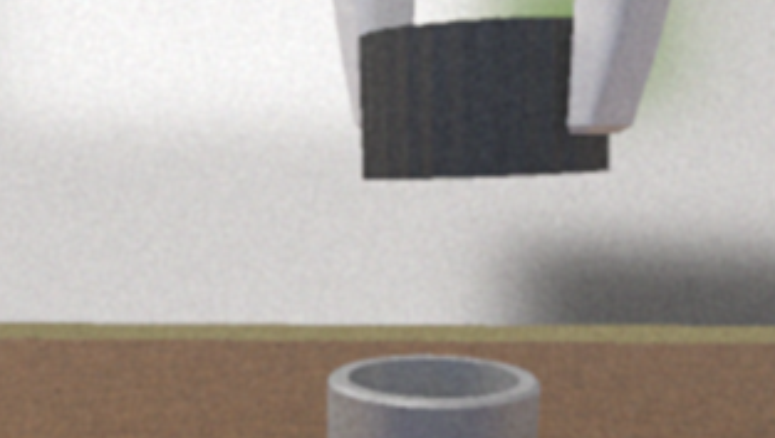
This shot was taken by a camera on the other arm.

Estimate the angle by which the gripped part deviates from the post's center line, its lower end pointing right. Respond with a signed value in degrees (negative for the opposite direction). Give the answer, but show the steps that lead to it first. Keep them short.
Lower end at (484,175)
20 mm back along its center line: (483,54)
If it were straight, that would be at (488,54)
The difference has a component of 5.2 px left
At about 5.97 px/mm, that's 5.2 / 5.97 = 0.9 mm
Its top leans asin(0.9 / 20) = 3° that way, so its lower end points right
Final answer: 3

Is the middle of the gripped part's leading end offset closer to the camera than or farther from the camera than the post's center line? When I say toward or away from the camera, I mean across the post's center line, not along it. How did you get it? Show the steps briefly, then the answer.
Lower end at (484,175), post at (433,376)
Gap along the axis ≈ 33.5 mm
Pushed straight on, it lands at (477,363)
Its miss has a component of 14.2 px farther from the camera
Scale that way ≈ 1.27 px/mm
Offset = 14.2 / 1.27 = 11.2 mm
Final answer: farther
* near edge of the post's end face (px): (430,402)
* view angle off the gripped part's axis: 89°
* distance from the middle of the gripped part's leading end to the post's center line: 13.5 mm
